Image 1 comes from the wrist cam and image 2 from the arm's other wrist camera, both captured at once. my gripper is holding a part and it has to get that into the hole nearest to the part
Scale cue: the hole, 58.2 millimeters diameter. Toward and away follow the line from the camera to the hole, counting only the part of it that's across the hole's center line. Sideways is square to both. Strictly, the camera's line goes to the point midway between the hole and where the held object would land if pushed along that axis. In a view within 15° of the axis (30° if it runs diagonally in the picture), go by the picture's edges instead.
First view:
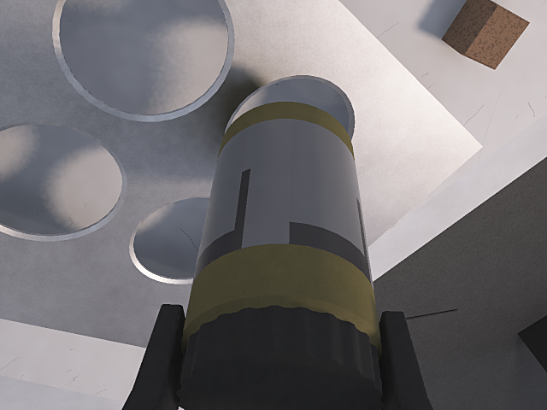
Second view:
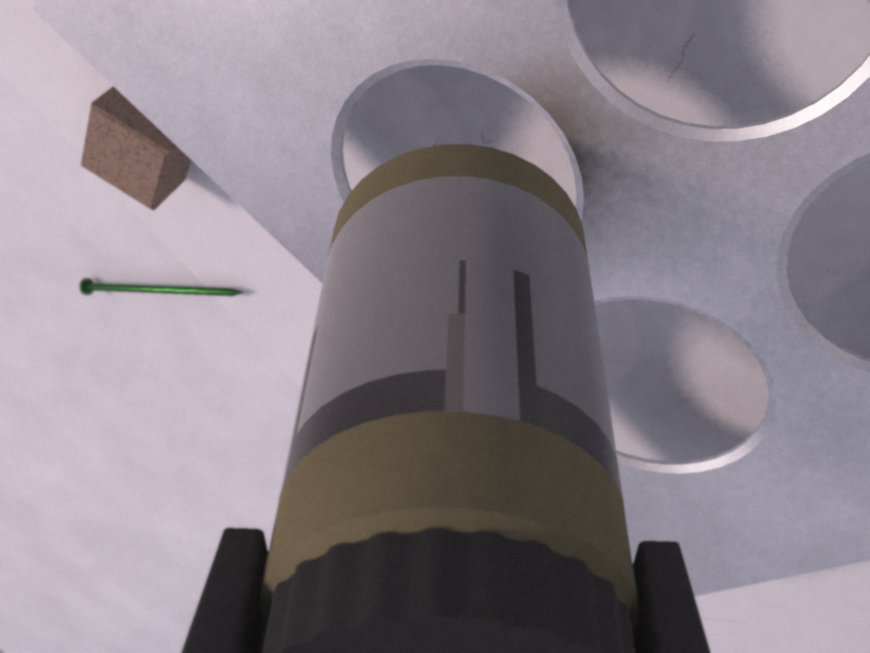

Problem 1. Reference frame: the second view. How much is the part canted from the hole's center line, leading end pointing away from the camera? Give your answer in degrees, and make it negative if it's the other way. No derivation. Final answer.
8
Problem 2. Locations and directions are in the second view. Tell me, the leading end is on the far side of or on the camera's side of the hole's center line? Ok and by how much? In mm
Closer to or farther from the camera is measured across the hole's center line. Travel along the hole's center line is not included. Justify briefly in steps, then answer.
The second view: leading end at (458, 248), hole at (452, 185)
The first view: leading end at (286, 157), hole at (290, 139)
Let g be the gap along the axis, d the offset away from the second view's camera, and s the offset to the right in the second view
s ≈ 8.5 mm
In the second view it looks 10.9 mm out along the axis: 0.62 g + 0.79 d - 0.03 s = 10.9
In the first view it looks 5.6 mm out along the axis: 0.63 g - 0.52 d - 0.58 s = 5.6
Solving: g = 17.2 mm, d = 0.6 mm
Final answer: Far side, 0.6 mm
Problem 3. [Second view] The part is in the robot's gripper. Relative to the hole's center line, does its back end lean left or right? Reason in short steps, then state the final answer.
Leading end at (458, 248)
50 mm back along its center line: (453, 418)
If it were straight, that would be at (368, 407)
The difference has a component of 77.6 px right
At about 5.52 px/mm, that's 77.6 / 5.52 = 14.1 mm
Its back end leans asin(14.1 / 50) = 16° that way, so its leading end points left
Final answer: Right
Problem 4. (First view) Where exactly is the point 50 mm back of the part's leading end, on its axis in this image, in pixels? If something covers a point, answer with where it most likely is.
(283, 247)
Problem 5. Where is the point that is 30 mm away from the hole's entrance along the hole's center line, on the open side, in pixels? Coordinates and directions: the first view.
(313, 180)
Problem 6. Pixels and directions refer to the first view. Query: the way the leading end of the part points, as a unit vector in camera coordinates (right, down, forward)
[0.03, -0.68, 0.73]
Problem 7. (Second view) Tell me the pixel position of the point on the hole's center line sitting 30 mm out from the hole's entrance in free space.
(405, 261)
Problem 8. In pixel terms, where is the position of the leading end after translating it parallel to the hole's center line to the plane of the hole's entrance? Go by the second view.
(482, 206)
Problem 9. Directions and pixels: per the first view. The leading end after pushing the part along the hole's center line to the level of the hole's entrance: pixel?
(274, 134)
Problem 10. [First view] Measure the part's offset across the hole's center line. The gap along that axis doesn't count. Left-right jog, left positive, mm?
-5.3 mm
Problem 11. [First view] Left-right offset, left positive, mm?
5.3 mm
